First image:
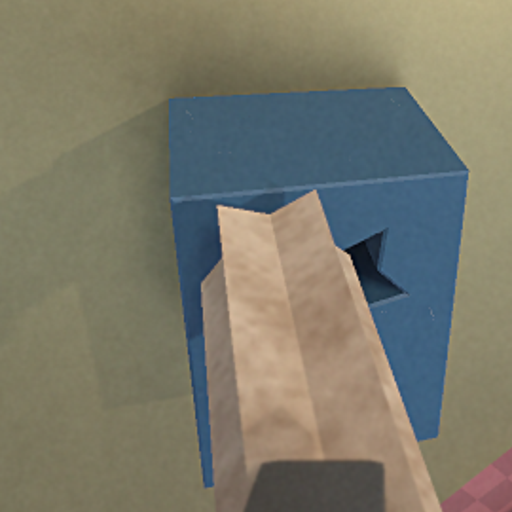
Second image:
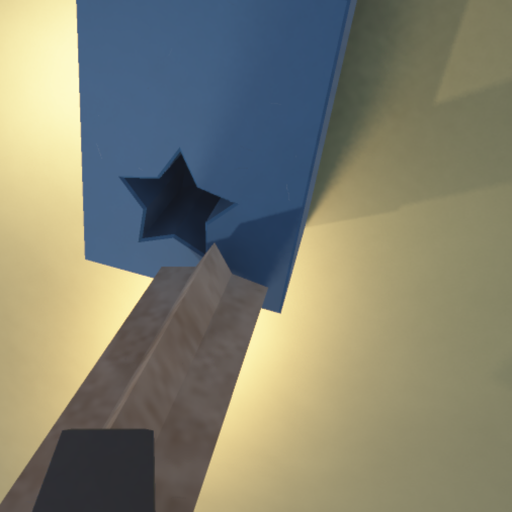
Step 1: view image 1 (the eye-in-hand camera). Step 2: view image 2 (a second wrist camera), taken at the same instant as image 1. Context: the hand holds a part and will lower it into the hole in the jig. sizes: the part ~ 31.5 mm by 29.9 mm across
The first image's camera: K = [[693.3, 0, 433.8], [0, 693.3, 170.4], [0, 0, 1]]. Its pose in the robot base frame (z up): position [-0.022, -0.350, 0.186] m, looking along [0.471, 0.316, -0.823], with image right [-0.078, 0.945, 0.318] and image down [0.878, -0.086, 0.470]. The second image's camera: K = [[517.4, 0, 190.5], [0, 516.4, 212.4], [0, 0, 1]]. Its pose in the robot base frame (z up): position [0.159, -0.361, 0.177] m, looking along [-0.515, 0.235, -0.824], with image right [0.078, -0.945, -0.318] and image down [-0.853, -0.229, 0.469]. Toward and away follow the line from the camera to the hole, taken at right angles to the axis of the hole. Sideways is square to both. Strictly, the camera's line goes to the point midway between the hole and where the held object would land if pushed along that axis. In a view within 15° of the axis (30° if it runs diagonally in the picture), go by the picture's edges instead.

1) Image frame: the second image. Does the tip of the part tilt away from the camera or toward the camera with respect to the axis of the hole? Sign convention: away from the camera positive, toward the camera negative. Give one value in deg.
2
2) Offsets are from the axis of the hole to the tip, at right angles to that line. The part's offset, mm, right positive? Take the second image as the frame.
21.7 mm
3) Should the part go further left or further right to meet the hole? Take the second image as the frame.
left
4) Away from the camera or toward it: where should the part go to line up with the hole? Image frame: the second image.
Toward it
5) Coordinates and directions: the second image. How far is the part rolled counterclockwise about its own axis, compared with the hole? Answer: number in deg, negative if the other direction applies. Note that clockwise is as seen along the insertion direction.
5
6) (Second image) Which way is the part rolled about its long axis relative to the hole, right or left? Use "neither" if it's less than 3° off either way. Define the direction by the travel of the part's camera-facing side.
left
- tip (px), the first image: (274, 250)
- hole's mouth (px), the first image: (340, 286)
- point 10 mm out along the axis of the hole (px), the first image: (349, 313)
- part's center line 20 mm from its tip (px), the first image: (288, 313)
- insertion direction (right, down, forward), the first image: [-0.32, -0.47, 0.82]
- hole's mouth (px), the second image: (175, 207)
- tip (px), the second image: (212, 291)
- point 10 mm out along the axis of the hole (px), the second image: (162, 224)
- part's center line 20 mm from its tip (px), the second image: (191, 336)
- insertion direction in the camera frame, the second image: [0.32, -0.47, 0.82]
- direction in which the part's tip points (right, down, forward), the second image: [0.31, -0.44, 0.84]
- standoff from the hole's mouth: 8.9 mm
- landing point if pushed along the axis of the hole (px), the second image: (221, 274)
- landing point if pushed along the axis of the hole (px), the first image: (269, 227)
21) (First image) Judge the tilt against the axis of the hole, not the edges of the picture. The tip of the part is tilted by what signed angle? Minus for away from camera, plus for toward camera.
+2°
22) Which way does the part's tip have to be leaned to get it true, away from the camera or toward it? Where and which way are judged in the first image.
Away
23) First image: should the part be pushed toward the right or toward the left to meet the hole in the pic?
toward the right
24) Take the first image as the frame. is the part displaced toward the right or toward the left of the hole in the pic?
toward the left
